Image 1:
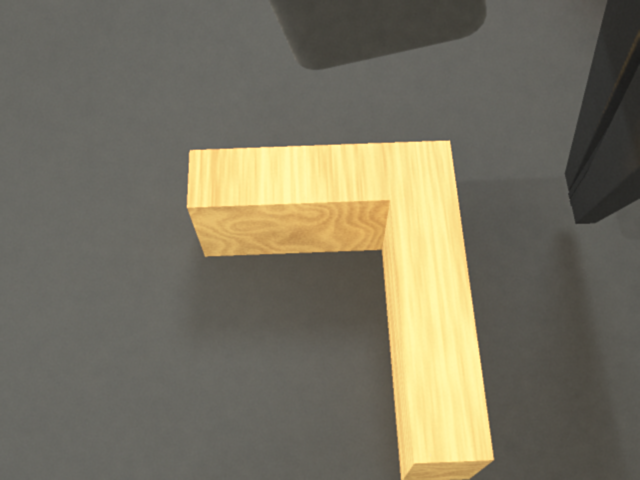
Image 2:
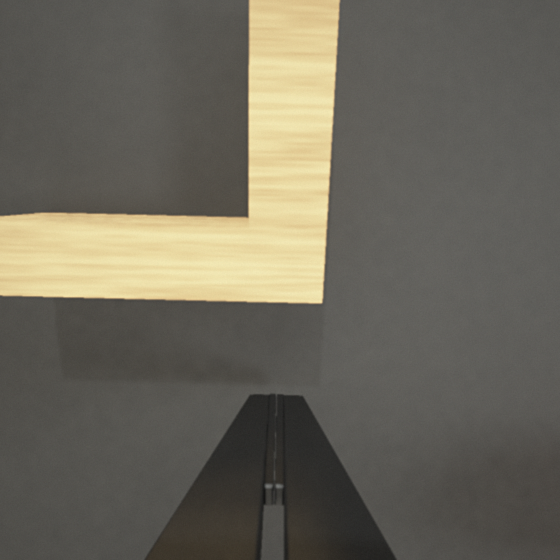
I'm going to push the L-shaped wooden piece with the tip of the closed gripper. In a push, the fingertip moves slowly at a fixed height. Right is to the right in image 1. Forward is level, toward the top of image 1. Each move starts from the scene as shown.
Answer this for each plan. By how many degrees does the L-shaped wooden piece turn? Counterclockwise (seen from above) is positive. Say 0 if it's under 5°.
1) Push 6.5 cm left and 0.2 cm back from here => 17
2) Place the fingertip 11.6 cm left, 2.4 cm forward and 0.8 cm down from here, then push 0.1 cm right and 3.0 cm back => 22
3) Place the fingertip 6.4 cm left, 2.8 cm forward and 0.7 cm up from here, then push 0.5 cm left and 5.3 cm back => 0
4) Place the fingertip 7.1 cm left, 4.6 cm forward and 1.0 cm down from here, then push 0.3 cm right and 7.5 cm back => 0
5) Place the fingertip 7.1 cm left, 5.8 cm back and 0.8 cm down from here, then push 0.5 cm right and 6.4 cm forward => 0
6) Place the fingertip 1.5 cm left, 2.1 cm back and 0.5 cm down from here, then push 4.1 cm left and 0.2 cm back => 0
